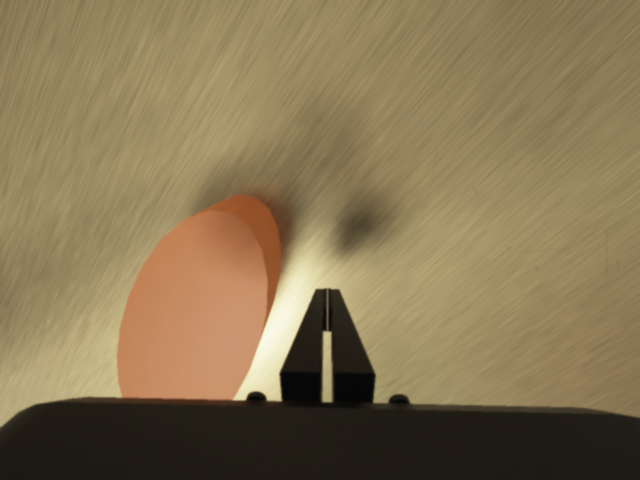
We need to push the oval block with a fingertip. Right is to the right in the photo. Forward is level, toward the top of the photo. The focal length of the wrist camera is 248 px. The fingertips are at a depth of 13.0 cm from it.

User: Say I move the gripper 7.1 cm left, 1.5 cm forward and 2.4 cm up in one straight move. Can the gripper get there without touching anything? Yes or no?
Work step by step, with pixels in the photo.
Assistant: Path of the gripper's tip: [327, 298] to [158, 297]
Height above the table: 2.5 cm to 4.9 cm
After 2.4 cm, a finger hits the oval block at [267, 289].
Answer: No

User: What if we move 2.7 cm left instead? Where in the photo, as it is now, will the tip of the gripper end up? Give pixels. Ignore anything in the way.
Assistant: [276, 297]
